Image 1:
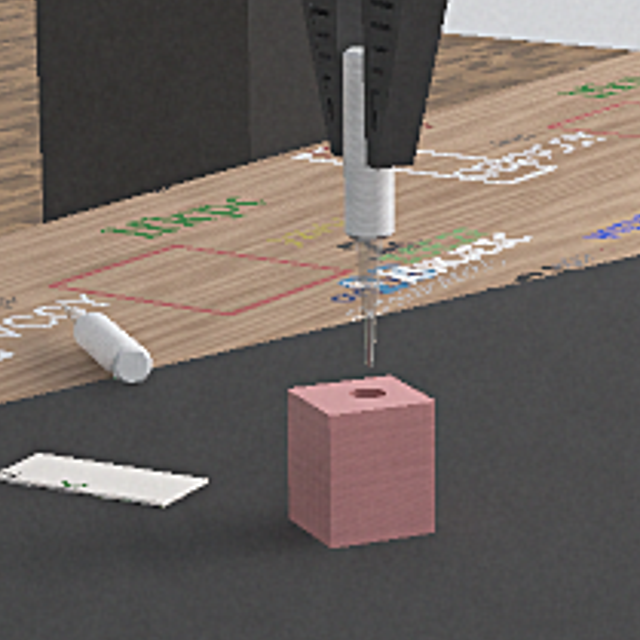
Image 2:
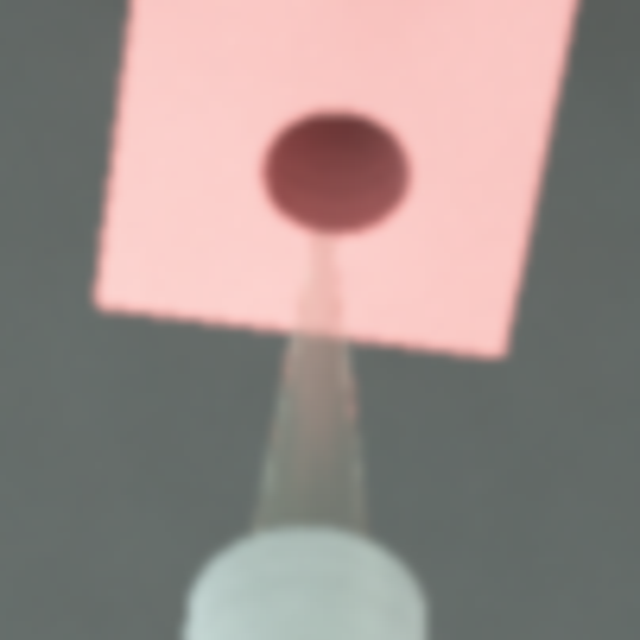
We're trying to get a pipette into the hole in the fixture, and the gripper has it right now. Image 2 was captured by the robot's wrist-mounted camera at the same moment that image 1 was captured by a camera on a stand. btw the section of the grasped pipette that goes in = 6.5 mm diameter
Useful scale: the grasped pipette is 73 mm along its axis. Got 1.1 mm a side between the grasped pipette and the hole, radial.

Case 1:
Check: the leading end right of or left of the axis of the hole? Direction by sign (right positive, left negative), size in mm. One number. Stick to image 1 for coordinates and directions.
0.6
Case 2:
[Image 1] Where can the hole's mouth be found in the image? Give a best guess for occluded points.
[367, 393]
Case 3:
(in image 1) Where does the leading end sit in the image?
[369, 365]
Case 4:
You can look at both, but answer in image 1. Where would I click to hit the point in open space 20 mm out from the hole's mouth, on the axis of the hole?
[366, 309]
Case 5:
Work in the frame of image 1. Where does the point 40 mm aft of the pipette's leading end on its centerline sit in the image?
[368, 194]
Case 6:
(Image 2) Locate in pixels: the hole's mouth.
[336, 173]
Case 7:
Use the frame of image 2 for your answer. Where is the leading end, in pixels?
[323, 244]
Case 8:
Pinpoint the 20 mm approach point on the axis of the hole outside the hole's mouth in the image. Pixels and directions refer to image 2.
[328, 383]
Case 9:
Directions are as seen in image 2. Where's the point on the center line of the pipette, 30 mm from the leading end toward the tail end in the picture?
[308, 599]
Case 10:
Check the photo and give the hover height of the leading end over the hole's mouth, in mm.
6.7 mm
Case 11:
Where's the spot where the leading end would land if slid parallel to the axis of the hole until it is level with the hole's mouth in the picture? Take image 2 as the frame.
[325, 178]
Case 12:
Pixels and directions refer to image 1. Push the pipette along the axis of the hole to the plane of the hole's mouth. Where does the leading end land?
[369, 393]
